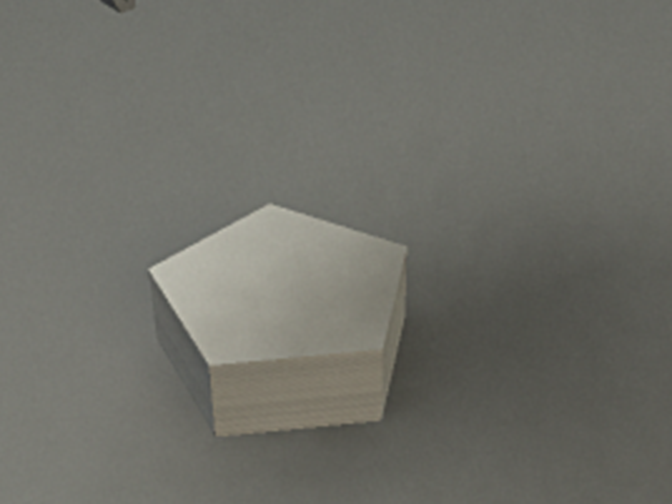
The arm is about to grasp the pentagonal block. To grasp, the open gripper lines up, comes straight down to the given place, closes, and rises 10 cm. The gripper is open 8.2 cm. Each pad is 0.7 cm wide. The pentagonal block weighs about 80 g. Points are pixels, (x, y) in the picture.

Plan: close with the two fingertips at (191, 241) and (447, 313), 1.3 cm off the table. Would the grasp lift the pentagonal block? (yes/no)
yes
